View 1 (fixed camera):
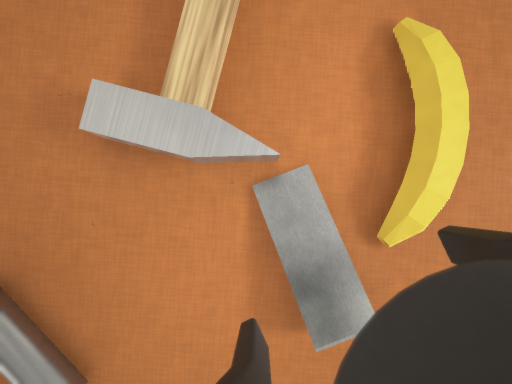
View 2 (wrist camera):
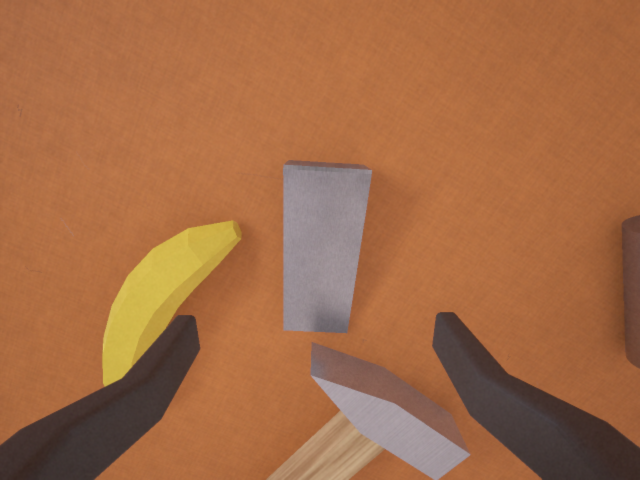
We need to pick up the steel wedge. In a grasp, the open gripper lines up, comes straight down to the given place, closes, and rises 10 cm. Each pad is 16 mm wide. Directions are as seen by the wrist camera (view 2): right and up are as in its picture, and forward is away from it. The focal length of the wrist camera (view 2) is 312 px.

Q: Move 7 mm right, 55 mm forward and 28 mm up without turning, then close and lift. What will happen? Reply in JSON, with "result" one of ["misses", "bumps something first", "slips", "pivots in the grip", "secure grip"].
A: {"result": "misses"}

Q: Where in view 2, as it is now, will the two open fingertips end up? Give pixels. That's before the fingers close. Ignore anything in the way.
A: (251, 249) and (409, 247)

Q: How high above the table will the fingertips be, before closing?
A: 27 mm

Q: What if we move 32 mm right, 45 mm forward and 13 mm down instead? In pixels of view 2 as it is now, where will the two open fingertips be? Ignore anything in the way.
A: (297, 332) and (465, 330)

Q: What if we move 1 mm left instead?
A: (194, 333) and (430, 331)
